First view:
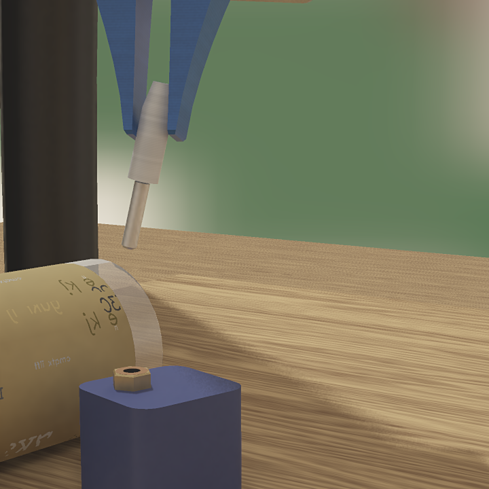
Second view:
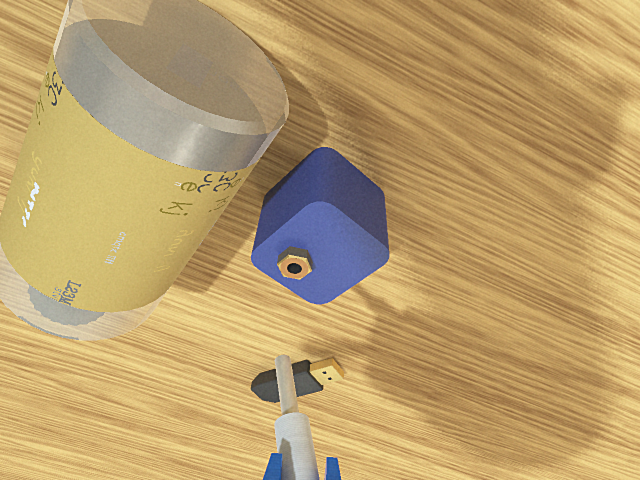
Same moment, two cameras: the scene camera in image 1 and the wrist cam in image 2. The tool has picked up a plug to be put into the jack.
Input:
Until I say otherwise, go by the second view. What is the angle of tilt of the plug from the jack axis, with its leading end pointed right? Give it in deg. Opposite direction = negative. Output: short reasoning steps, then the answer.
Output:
Leading end at [282, 357]
30 mm back along its center line: [299, 474]
If it were straight, that would be at [267, 477]
The difference has a component of 31.5 px right
At about 4.81 px/mm, that's 31.5 / 4.81 = 6.5 mm
Its tail end leans asin(6.5 / 30) = 13° that way, so its leading end points left
Final answer: -13
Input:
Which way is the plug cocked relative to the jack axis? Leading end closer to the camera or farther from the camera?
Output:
Farther
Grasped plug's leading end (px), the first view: [128, 248]
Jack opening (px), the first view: [131, 370]
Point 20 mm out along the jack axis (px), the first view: [130, 295]
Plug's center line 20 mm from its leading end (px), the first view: [144, 172]
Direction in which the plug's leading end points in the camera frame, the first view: [-0.22, 0.96, 0.15]
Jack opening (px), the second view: [294, 268]
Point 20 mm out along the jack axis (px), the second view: [288, 319]
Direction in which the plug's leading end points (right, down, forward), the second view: [-0.17, -0.64, 0.75]
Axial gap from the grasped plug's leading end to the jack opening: 32.5 mm
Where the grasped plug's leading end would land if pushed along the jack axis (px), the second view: [293, 268]
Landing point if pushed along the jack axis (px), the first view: [130, 370]
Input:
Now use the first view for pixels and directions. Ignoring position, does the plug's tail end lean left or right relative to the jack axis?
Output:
Right
